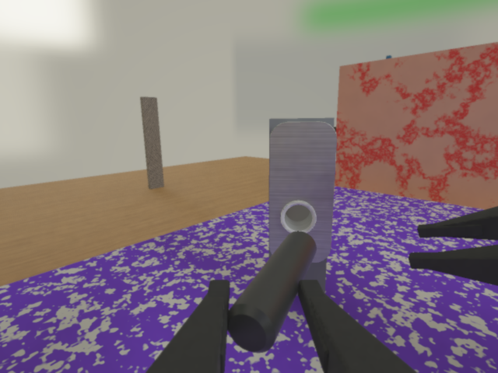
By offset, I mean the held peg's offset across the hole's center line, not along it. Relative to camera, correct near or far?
Far
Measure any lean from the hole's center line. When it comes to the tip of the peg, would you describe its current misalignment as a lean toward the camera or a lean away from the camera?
Away
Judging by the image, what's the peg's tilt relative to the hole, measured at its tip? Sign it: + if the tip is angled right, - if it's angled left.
16°
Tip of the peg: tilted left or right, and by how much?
Right by 16°
